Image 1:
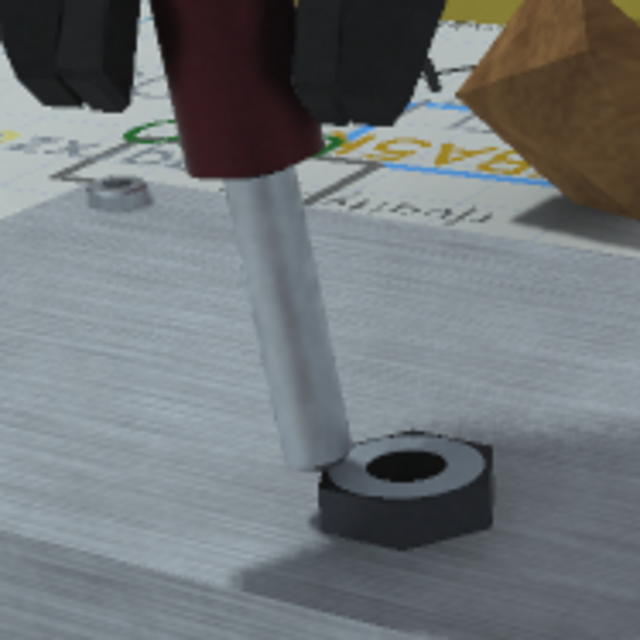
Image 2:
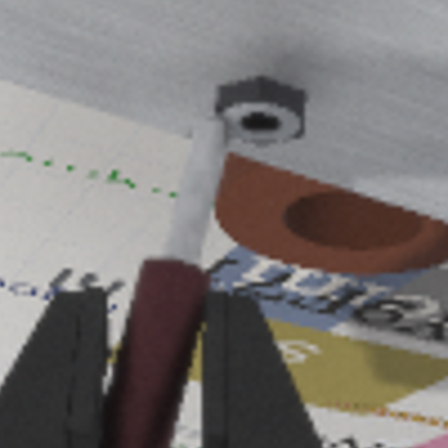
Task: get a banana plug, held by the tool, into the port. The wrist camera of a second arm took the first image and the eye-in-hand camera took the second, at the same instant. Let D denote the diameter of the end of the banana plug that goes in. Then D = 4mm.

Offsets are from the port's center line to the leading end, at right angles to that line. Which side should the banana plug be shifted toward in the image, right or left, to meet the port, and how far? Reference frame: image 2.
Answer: Right, 4.8 mm
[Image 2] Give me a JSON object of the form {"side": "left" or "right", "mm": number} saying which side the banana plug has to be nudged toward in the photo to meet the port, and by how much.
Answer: {"side": "right", "mm": 4.8}
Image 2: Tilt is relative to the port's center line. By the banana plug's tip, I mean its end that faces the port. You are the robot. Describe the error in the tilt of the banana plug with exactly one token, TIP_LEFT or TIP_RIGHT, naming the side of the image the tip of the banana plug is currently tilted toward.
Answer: TIP_RIGHT
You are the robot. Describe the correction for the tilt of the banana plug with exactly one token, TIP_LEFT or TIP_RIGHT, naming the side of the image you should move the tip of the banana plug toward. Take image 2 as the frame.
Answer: TIP_LEFT
